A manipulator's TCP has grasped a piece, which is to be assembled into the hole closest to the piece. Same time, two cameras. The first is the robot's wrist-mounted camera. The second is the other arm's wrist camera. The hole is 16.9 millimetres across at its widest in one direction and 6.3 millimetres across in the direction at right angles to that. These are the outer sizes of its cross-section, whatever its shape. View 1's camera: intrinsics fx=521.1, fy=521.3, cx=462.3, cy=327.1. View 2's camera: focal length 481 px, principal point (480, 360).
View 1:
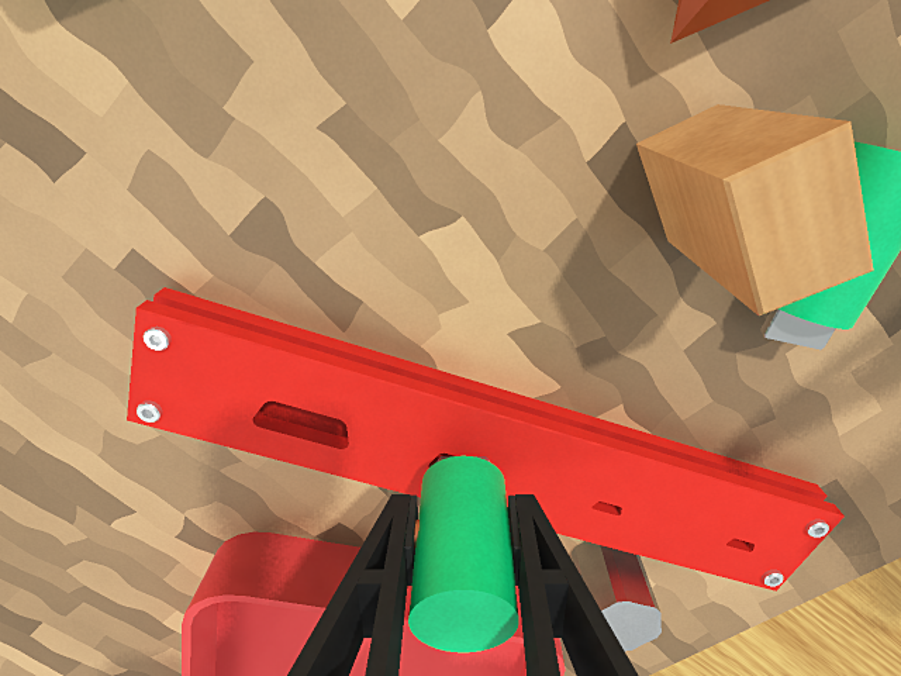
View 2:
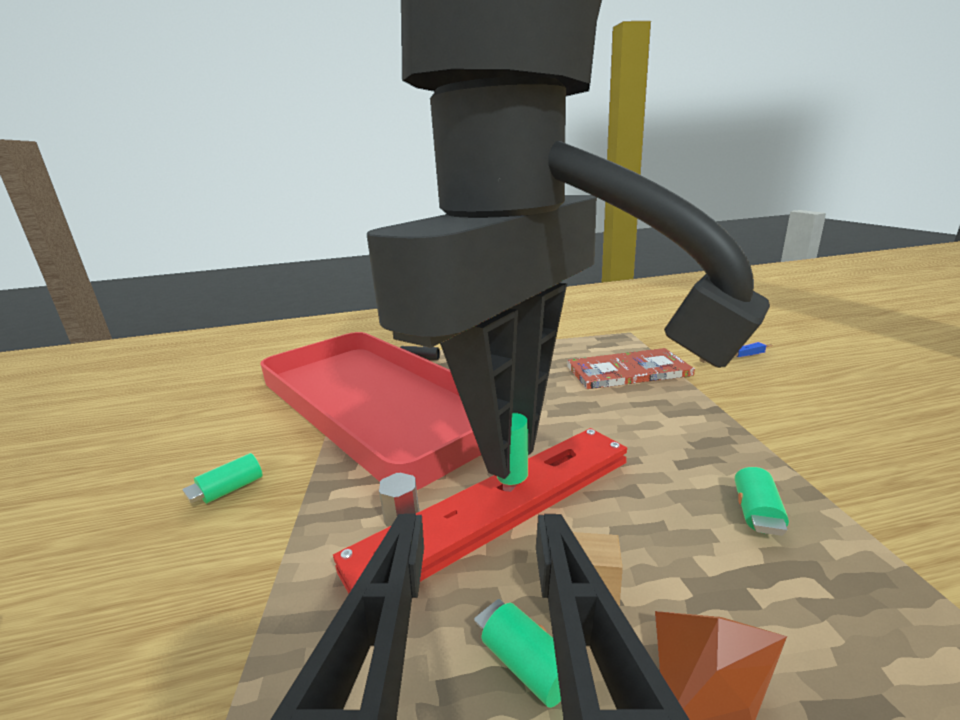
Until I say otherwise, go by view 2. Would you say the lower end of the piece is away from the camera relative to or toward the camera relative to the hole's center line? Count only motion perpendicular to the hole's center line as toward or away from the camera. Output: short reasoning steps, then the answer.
View 2: leading end at (513, 485), hole at (510, 484)
View 1: leading end at (463, 462), hole at (462, 468)
Let g be the gap along the axis, d the offset away from view 2's camera, and s the offset to the right in view 2
s ≈ 1.5 mm
In view 2 it looks -0.6 mm out along the axis: 0.79 g + 0.61 d = -0.6
In view 1 it looks 0.2 mm across the axis (right is positive): -0.84 d - 0.55 s = 0.2
Solving: g = 0.2 mm, d = -1.2 mm
Final answer: toward
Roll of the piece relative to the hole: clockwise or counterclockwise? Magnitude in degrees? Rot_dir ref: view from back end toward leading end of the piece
counterclockwise, 19°
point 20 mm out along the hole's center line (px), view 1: (462, 530)
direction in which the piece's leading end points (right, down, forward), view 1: [0.00, -0.44, 0.90]
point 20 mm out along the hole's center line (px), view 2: (509, 455)
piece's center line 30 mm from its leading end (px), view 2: (511, 441)
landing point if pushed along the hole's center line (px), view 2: (513, 485)
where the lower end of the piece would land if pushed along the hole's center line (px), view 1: (463, 462)
